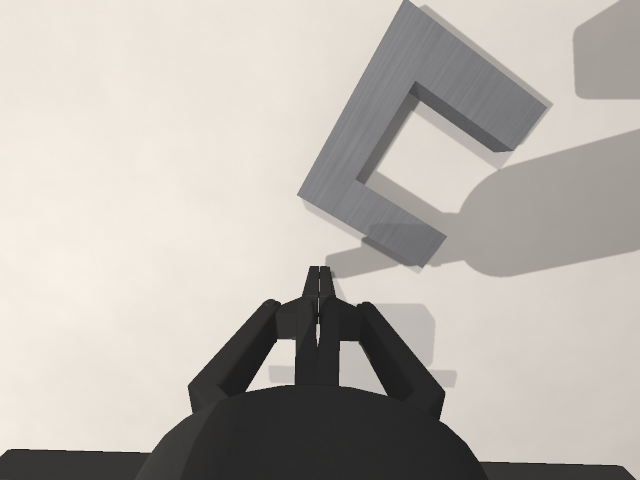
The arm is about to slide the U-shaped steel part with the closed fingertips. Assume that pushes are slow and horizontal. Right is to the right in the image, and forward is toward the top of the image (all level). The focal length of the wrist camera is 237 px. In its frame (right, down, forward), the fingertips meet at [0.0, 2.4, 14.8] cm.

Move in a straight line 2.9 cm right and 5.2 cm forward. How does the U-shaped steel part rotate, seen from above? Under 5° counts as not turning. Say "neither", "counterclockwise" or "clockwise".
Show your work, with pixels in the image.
The push goes from [319, 277] to [371, 194].
In the image, it goes mostly up.
The center of mass is at [399, 147].
The push's line passes through the center of mass.
Pushing up, through the center of mass, slides it with almost no turn.
Answer: neither

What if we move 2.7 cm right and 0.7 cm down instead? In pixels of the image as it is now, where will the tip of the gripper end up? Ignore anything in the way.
[360, 273]

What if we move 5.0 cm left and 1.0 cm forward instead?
[238, 262]

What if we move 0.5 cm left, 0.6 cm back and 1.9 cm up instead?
[310, 302]
